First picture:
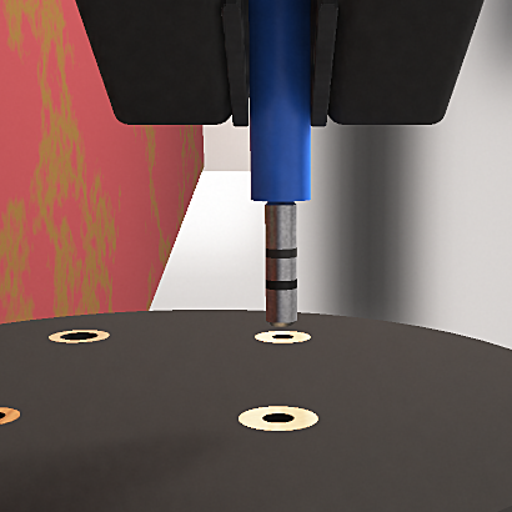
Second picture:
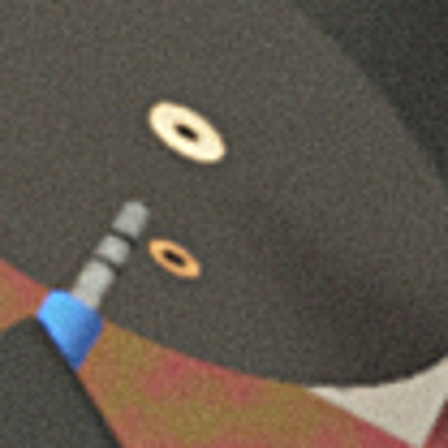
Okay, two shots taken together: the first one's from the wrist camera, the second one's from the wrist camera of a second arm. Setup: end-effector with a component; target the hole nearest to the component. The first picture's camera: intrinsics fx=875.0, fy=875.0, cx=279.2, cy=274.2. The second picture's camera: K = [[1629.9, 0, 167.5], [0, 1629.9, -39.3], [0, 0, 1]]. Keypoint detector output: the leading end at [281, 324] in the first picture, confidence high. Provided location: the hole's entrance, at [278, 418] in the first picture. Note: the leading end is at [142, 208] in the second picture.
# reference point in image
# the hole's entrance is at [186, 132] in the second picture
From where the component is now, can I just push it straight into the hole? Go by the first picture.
Yes. It's lined up and straight, so guide it straight in.
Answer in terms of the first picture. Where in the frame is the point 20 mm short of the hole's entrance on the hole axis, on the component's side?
[278, 244]
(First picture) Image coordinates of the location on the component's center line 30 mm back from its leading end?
[279, 50]
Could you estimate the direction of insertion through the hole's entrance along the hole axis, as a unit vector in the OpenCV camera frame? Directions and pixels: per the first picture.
[0.00, 0.99, 0.14]
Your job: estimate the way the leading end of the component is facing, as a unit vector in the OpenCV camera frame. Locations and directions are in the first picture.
[0.01, 0.99, 0.14]
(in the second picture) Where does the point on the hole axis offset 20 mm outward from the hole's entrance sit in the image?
[98, 272]
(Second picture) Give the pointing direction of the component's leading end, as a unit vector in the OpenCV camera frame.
[0.48, -0.71, 0.52]
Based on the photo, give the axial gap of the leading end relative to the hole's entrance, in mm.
11 mm
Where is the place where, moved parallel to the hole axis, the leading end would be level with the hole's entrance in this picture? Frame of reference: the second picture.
[189, 132]
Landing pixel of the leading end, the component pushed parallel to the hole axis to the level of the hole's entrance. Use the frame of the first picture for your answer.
[281, 419]
